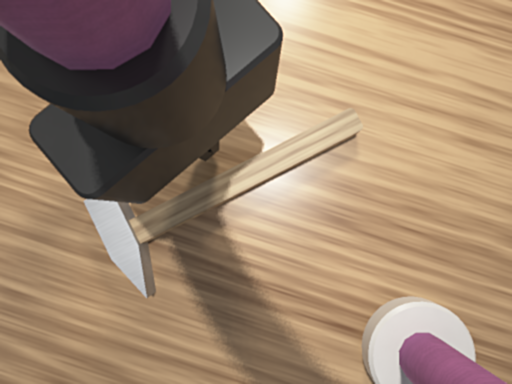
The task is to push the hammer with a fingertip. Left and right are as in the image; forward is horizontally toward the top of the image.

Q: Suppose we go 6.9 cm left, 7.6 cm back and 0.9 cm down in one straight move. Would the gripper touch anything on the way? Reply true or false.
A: true
